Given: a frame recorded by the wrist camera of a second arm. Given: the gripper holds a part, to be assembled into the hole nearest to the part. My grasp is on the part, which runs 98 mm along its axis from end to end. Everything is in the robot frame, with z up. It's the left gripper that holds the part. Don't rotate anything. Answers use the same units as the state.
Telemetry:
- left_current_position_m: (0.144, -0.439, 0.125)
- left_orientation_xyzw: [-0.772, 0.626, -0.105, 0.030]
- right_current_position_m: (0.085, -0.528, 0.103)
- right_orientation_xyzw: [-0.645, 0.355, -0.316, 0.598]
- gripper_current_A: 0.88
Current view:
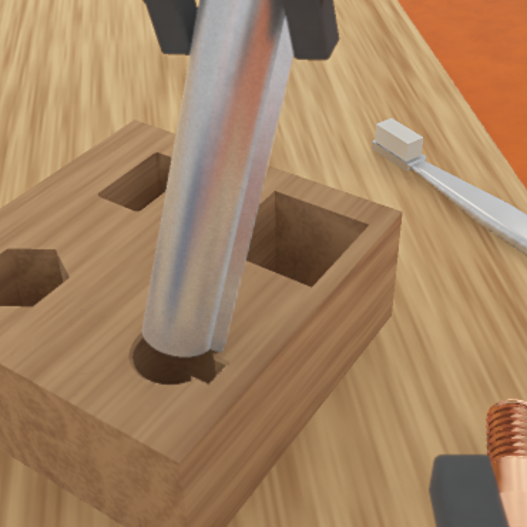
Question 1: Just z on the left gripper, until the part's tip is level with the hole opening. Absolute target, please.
(0.144, -0.439, 0.122)
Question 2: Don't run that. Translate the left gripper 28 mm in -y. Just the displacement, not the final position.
(0.000, -0.028, 0.000)
